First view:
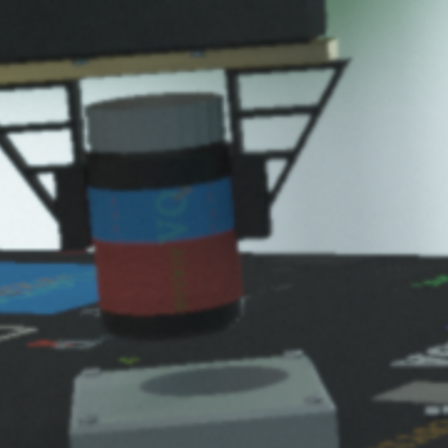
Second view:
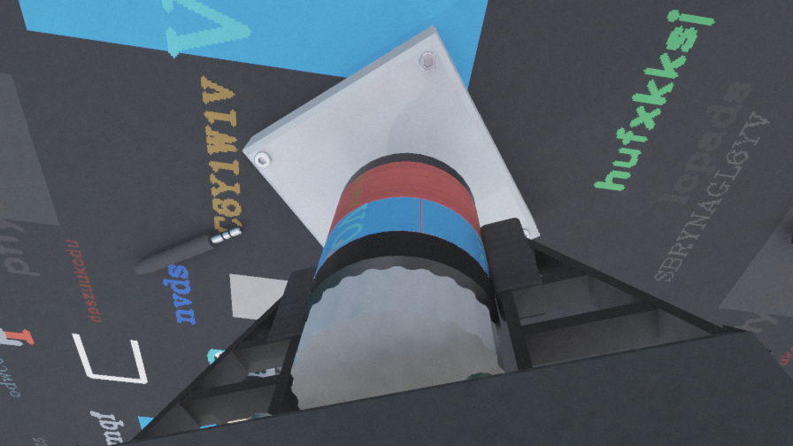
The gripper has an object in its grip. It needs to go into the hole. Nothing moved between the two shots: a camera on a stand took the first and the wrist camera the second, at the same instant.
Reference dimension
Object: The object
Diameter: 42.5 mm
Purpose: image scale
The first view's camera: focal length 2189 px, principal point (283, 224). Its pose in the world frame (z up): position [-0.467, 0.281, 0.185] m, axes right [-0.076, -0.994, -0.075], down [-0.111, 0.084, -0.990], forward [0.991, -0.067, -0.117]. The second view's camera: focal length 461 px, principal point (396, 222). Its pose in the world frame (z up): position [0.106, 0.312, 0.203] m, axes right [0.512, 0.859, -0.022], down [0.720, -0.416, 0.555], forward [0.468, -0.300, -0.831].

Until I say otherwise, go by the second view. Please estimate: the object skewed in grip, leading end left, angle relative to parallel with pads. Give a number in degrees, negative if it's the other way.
0

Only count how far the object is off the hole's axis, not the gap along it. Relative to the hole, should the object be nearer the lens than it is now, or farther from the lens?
Farther

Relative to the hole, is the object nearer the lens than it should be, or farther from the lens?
Nearer

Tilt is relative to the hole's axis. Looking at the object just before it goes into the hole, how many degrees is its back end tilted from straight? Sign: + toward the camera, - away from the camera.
+3°

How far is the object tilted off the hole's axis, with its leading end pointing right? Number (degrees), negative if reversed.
1

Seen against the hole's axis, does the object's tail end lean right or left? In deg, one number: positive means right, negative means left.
-1
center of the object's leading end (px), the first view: (173, 325)
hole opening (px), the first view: (214, 380)
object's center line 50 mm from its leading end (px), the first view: (158, 158)
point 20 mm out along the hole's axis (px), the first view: (208, 315)
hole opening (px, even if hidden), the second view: (399, 223)
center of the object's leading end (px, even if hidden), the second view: (406, 214)
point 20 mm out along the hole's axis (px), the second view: (398, 257)
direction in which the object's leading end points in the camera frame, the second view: [0.05, -0.51, 0.86]
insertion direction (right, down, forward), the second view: [0.02, -0.56, 0.83]
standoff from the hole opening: 20 mm
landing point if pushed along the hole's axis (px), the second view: (407, 183)
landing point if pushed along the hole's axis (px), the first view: (178, 392)

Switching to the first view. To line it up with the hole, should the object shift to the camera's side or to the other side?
the other side

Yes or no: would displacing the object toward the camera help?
No
